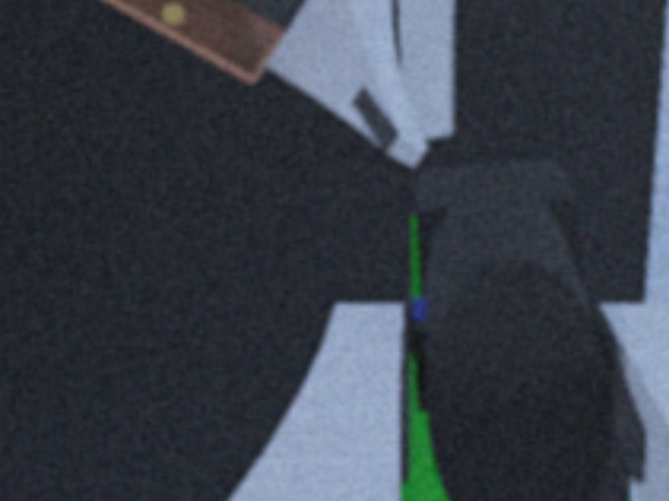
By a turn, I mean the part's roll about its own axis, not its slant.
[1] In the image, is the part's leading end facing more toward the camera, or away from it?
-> away
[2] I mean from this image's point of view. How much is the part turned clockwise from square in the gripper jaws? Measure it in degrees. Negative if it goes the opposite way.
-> -4
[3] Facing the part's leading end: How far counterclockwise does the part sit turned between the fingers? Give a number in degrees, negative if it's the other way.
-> -4
